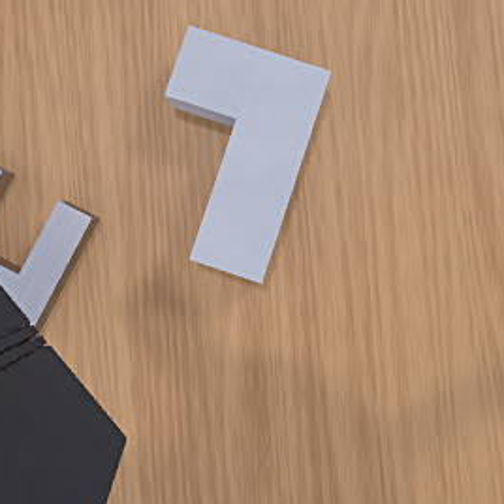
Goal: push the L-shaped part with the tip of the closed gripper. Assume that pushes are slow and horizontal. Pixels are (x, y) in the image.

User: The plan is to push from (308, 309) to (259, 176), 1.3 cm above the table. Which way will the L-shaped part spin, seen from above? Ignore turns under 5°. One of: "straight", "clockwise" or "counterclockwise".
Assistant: clockwise
